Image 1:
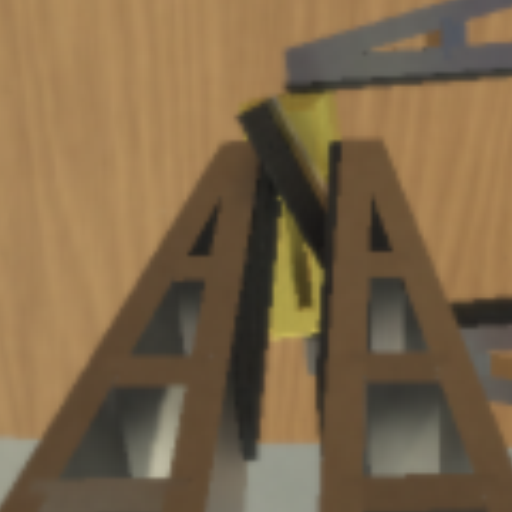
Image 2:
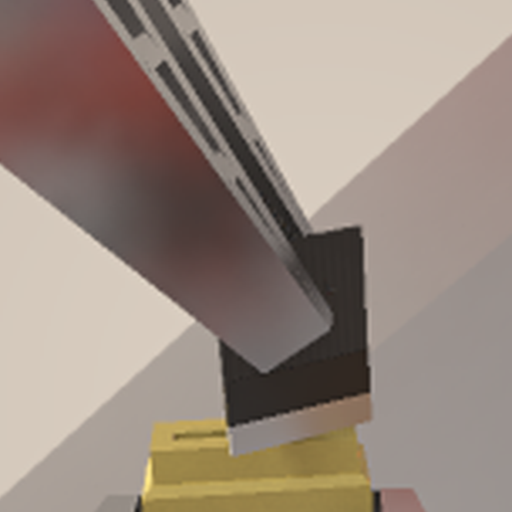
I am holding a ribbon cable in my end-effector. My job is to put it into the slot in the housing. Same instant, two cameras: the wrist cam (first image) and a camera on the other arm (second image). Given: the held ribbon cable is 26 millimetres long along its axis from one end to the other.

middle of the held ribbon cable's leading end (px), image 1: (311, 167)
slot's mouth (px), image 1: (293, 223)
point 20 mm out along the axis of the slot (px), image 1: (276, 249)
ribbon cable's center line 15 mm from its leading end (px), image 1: (297, 184)
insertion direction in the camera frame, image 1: [0.03, -0.01, 1.00]
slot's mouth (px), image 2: (253, 430)
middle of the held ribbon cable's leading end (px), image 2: (302, 436)
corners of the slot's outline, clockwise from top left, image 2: (175, 431), (331, 421), (332, 428), (174, 438)
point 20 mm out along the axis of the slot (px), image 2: (242, 284)
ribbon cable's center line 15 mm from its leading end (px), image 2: (294, 326)
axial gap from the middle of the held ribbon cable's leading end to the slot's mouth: 0.2 mm
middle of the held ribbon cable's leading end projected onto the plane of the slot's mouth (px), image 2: (302, 438)
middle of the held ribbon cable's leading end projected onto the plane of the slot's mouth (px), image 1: (312, 167)
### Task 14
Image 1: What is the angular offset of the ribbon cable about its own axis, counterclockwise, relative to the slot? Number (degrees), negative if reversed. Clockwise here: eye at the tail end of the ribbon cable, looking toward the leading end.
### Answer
21
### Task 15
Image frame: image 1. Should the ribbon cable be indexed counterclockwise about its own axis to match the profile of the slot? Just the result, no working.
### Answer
no
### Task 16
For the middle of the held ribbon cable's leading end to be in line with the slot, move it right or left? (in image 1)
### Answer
left
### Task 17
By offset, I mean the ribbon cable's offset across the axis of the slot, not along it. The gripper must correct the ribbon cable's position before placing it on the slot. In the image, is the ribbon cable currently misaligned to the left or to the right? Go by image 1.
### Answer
To the right
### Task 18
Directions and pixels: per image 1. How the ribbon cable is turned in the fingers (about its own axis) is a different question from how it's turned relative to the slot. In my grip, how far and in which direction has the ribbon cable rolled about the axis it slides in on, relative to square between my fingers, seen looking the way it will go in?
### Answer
28° counterclockwise
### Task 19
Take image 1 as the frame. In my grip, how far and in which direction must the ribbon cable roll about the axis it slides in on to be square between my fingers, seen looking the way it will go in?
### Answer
28° clockwise
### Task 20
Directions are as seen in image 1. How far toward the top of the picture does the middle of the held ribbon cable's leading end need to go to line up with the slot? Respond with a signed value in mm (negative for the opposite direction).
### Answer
-6.6
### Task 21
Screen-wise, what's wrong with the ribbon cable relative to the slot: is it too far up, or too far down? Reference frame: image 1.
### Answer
It's too far up on the screen.
